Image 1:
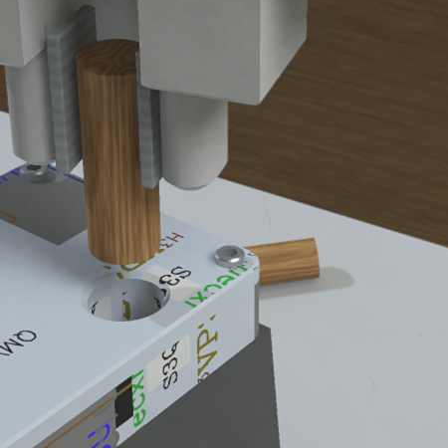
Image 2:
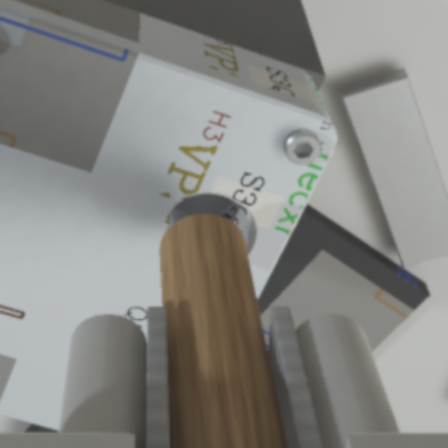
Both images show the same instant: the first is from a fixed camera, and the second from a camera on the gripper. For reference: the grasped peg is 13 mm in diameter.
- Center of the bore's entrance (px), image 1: (125, 295)
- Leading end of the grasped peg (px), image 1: (124, 243)
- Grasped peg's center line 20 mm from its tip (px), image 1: (120, 152)
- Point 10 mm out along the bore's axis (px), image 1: (123, 250)
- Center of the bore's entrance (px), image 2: (207, 233)
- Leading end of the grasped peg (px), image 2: (202, 248)
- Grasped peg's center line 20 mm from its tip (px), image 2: (216, 359)
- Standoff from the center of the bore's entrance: 8.7 mm
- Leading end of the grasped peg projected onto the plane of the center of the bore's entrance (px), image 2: (199, 213)
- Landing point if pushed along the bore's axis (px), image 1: (126, 282)
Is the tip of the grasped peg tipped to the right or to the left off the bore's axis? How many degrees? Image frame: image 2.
1 deg left
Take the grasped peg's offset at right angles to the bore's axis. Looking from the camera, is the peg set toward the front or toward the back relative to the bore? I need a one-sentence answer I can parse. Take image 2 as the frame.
It is set toward the front.
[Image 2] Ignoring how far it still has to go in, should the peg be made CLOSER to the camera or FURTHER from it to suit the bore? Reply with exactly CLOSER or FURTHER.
FURTHER
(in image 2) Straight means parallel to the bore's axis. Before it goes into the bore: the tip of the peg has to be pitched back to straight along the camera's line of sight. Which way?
Away from the lens
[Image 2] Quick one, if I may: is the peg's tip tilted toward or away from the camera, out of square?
Toward
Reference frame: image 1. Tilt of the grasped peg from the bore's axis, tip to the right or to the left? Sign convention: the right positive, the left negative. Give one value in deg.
0
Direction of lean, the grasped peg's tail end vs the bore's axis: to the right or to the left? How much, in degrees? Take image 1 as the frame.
0 deg
